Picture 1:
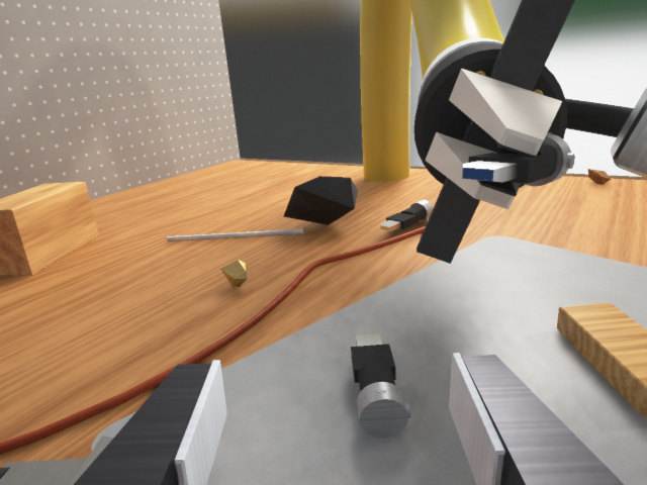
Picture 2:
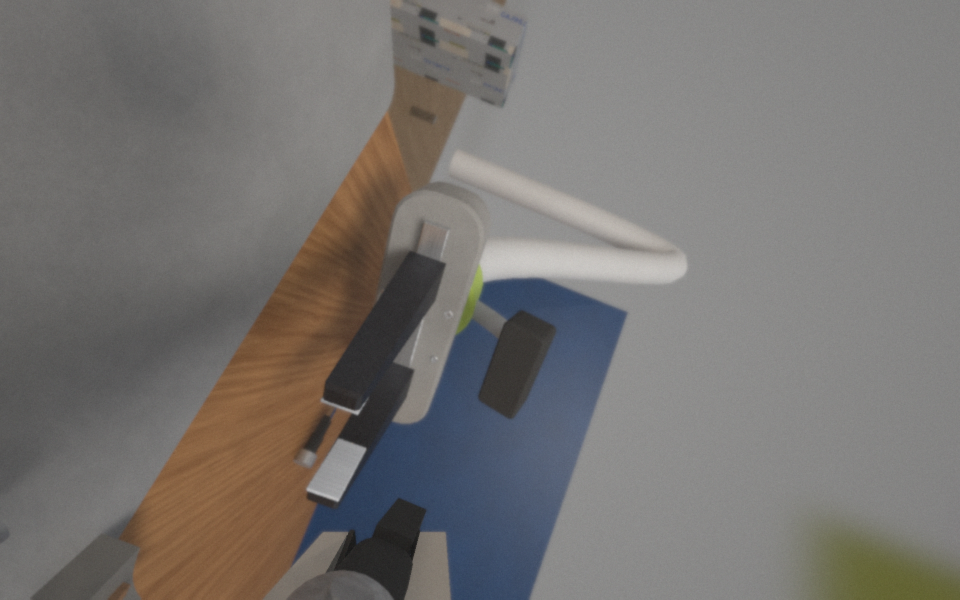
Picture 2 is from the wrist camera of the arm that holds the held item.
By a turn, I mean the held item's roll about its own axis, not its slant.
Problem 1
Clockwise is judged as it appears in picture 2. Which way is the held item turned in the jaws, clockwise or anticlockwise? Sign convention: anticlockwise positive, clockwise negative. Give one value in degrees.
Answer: -20.6
